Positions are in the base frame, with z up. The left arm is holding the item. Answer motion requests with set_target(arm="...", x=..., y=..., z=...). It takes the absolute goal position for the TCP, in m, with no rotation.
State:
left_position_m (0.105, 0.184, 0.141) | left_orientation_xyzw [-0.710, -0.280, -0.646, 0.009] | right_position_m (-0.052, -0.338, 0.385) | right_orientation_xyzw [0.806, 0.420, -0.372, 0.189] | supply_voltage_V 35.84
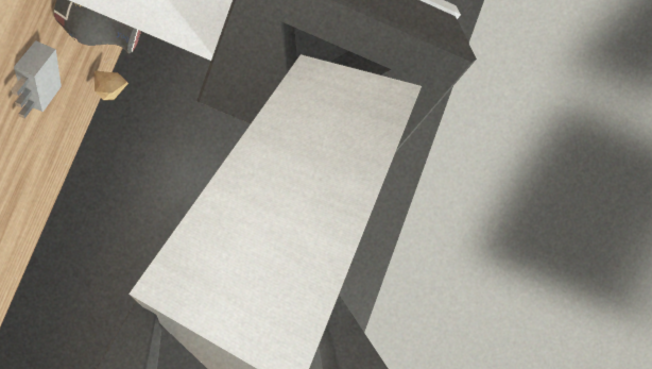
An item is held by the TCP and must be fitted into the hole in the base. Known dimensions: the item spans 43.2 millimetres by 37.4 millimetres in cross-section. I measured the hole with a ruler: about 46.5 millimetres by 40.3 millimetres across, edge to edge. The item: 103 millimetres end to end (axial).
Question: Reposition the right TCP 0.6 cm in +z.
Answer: set_target(arm="right", x=-0.052, y=-0.338, z=0.391)

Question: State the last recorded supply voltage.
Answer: 35.84 V
